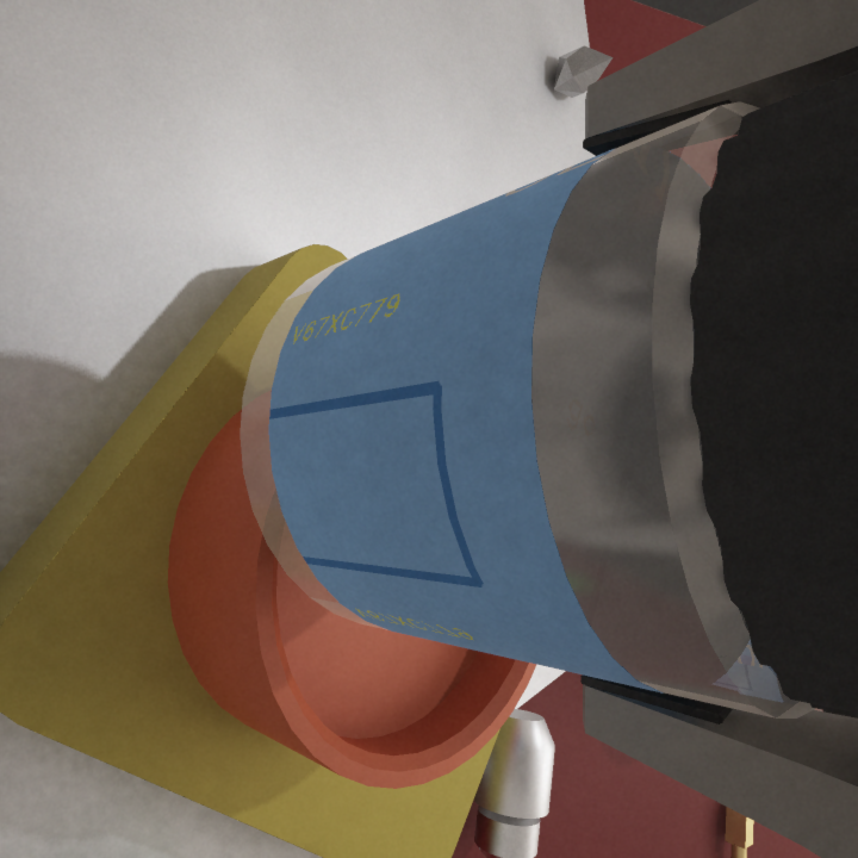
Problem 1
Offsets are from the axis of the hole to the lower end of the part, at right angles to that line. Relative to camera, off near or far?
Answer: Near

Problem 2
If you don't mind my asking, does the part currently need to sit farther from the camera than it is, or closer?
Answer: farther

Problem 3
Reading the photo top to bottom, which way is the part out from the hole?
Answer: Toward the top

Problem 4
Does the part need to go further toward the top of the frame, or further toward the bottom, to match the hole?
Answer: Further toward the bottom
